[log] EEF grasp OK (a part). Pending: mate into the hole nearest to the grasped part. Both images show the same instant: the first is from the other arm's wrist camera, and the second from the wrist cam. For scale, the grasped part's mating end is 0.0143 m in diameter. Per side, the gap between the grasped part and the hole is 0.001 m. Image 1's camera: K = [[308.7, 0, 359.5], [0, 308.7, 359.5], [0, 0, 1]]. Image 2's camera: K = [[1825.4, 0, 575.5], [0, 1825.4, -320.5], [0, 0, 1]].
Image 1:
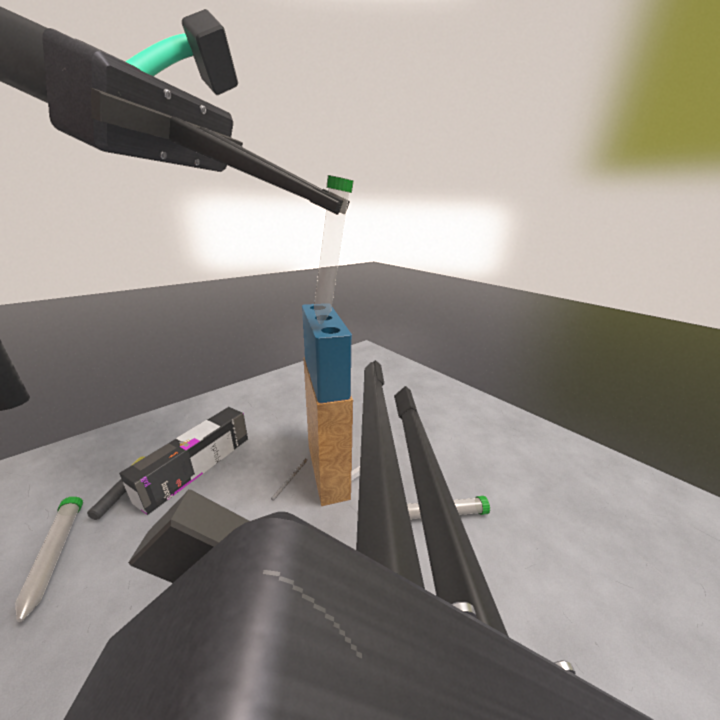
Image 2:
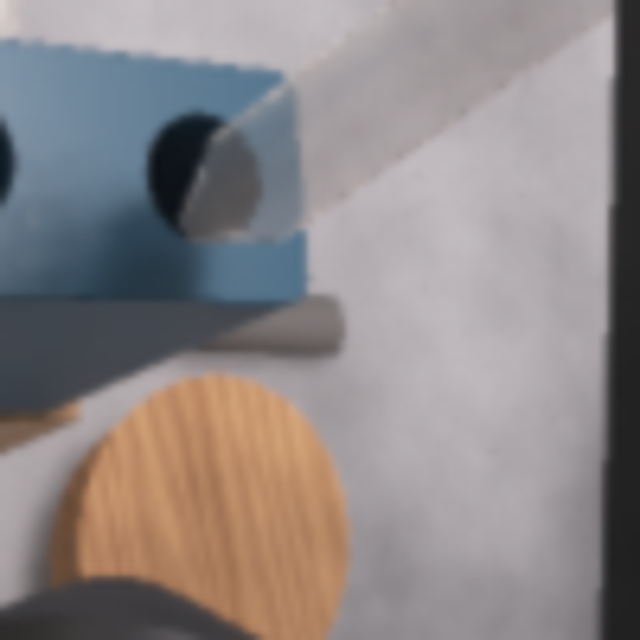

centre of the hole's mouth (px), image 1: (330, 330)
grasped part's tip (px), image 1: (320, 323)
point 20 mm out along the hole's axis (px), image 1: (330, 307)
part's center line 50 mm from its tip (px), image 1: (328, 262)
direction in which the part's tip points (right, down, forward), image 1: [-0.19, 0.86, 0.47]
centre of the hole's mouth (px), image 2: (204, 177)
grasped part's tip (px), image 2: (193, 227)
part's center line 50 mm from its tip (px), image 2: (467, 30)
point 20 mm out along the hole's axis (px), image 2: (294, 127)
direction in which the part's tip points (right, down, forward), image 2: [-0.68, 0.56, 0.48]
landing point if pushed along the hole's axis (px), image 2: (172, 238)
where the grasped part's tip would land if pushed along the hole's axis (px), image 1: (320, 328)

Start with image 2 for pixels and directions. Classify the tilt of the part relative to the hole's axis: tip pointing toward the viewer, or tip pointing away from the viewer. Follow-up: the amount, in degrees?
toward, 8°

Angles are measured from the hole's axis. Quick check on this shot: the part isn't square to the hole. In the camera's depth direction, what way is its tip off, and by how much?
Toward the camera, 8°

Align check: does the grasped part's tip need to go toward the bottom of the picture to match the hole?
no

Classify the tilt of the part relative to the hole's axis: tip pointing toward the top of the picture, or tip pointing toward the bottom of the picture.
down

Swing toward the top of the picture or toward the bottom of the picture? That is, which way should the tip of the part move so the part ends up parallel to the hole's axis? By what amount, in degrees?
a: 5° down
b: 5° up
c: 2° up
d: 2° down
b

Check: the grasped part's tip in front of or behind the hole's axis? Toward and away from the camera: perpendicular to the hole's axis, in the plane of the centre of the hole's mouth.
in front

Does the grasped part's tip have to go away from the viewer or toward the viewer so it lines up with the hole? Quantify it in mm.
away, 8 mm

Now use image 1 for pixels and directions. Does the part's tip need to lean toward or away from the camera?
It needs to lean toward the camera.

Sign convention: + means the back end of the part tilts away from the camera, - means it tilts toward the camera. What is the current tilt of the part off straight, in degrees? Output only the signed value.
-3

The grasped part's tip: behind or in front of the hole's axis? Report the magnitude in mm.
behind, 3 mm
